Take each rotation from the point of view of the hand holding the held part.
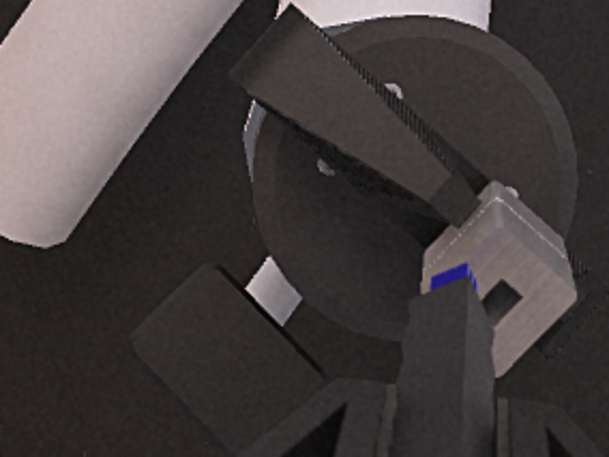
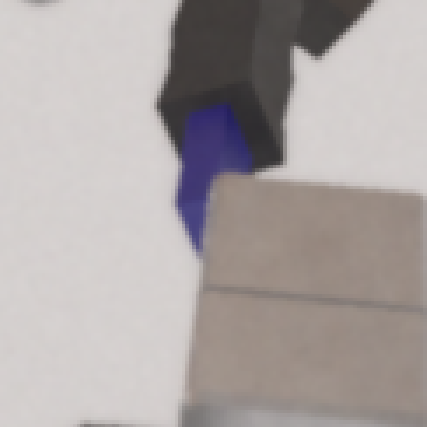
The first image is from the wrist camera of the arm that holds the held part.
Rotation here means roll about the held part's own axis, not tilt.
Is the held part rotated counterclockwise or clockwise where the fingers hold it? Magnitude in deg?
30° counterclockwise
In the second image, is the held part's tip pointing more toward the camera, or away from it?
toward
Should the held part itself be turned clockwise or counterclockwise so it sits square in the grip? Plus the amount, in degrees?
30° clockwise
